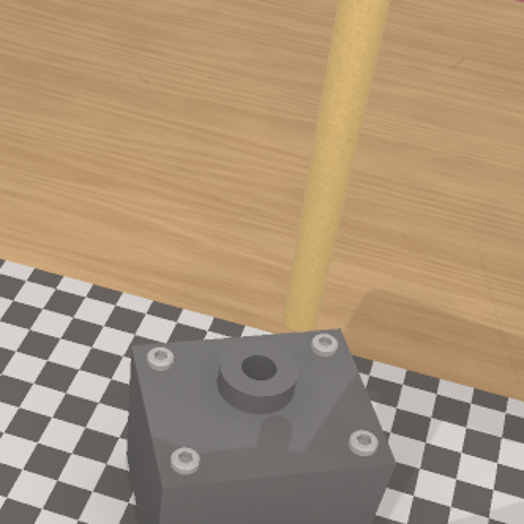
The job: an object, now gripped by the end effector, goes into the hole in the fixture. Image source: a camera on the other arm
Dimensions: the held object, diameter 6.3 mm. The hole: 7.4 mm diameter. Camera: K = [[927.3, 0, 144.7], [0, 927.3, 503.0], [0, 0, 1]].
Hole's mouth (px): [259, 367]
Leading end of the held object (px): [300, 318]
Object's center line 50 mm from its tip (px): [348, 77]
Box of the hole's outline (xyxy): [241, 355, 276, 380]
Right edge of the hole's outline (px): [276, 371]
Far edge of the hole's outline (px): [261, 355]
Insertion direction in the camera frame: [-0.04, 0.60, 0.80]
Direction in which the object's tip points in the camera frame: [0.02, 0.47, 0.88]
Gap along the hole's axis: 23.1 mm
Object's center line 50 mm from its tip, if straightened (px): [364, 46]

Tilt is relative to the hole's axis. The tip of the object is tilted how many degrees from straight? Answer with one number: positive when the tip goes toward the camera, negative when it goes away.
-9°

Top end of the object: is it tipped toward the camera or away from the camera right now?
toward

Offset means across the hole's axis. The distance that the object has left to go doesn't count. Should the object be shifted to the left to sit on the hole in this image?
Yes

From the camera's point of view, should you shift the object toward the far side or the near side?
The far side

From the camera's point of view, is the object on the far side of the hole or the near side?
The near side

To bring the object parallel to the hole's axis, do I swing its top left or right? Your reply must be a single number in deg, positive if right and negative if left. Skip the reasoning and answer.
+1
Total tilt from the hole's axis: 9°
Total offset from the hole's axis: 10.9 mm
